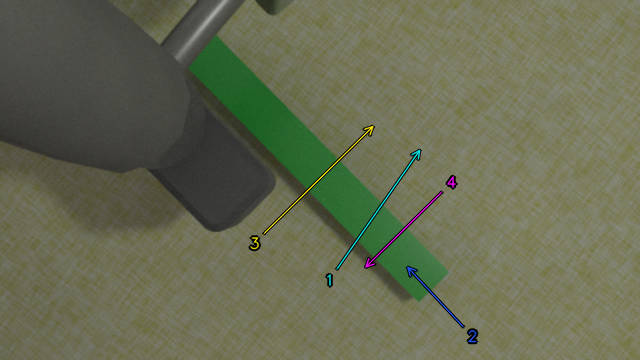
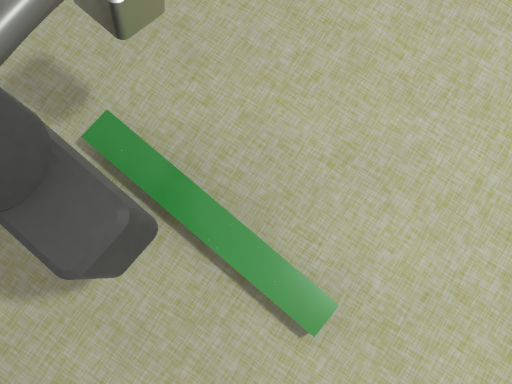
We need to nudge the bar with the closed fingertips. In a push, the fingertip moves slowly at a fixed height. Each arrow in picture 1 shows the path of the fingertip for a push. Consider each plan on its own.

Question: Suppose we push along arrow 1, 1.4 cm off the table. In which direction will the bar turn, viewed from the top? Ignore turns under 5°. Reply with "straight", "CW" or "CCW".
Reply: CCW

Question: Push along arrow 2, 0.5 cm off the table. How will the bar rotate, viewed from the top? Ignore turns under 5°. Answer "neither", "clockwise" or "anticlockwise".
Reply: neither
